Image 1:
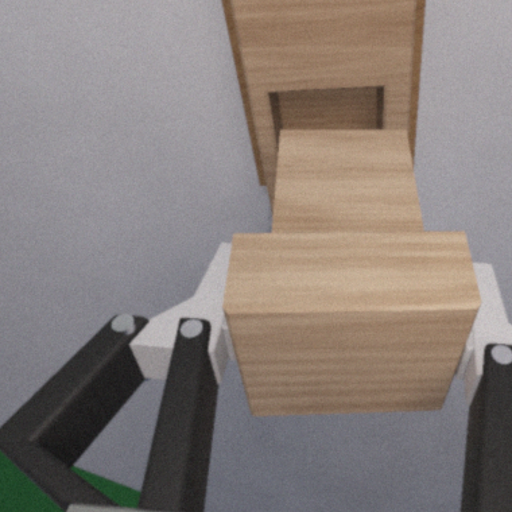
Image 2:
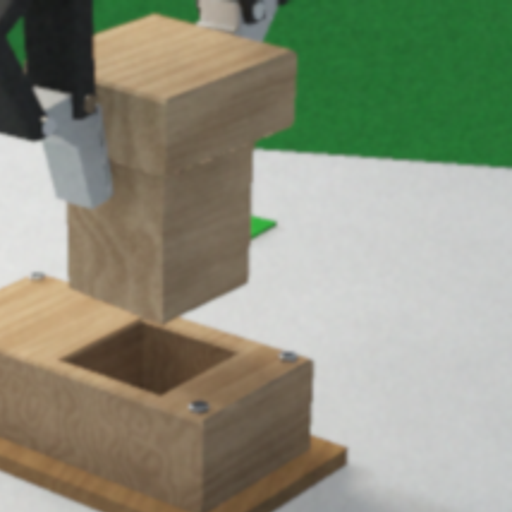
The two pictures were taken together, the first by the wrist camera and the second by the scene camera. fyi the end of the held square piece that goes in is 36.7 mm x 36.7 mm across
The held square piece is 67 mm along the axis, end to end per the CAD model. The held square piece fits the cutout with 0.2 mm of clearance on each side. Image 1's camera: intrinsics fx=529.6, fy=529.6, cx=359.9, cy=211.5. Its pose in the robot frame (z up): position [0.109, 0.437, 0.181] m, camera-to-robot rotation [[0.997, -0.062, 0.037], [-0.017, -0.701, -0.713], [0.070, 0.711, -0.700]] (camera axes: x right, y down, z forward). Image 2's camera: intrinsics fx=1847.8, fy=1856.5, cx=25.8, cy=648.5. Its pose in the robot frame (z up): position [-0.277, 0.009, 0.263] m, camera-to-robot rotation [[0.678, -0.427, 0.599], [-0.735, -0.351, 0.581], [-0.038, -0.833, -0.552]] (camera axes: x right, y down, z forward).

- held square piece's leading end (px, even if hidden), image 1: [342, 173]
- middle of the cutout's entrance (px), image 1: [329, 137]
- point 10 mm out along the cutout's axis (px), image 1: [330, 156]
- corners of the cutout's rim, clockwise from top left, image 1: [267, 94], [384, 88], [382, 175], [282, 181]
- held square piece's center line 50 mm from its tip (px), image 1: [348, 307]
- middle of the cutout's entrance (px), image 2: [151, 354]
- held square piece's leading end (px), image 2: [158, 288]
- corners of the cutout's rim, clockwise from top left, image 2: [61, 359], [142, 318], [240, 350], [160, 394]
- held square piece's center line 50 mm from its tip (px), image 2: [159, 116]
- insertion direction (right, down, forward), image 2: [0.04, 0.83, 0.55]
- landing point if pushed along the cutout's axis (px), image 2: [158, 350]
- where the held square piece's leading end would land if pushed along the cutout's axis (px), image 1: [340, 136]
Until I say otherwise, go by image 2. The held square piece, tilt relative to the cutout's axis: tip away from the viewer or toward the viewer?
away
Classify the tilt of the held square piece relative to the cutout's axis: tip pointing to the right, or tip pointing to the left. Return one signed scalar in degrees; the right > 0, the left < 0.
-0.3
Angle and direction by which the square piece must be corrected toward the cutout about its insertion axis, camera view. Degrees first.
3.3° counterclockwise
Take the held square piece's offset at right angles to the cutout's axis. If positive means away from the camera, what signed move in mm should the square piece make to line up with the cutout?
-2.9 mm
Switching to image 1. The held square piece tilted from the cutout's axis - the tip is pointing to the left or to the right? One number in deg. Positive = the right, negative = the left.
+1.1
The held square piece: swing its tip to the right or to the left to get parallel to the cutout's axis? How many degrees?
left, 1.1 deg
